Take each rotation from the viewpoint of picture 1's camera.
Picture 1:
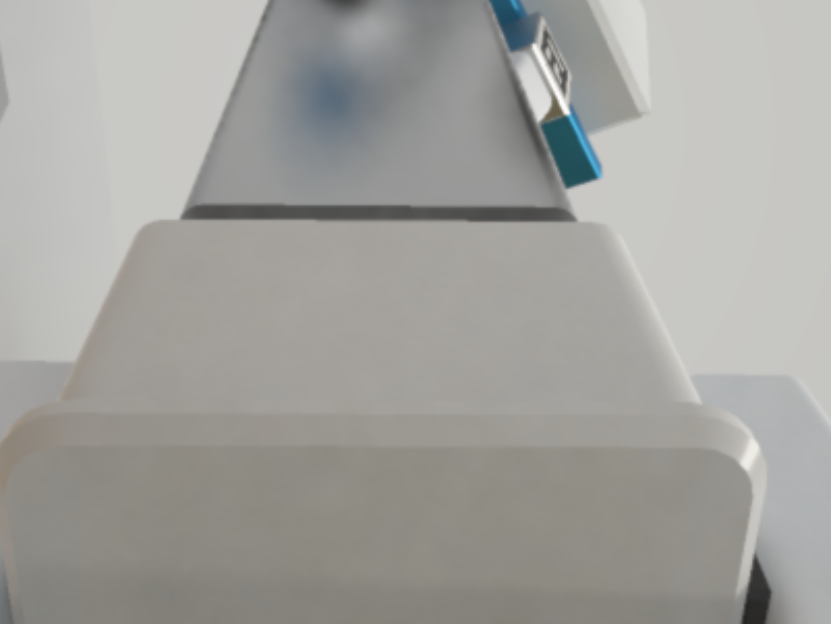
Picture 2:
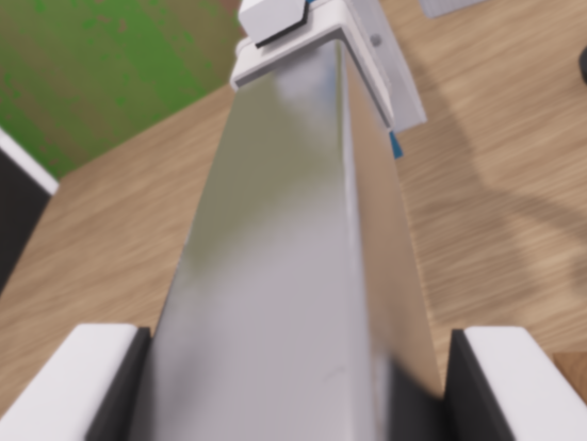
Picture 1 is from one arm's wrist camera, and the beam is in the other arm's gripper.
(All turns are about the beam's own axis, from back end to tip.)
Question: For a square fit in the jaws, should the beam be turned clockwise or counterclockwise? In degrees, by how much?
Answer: 29° counterclockwise

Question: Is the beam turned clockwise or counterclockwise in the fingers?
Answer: Clockwise

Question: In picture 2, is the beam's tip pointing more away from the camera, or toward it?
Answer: Away
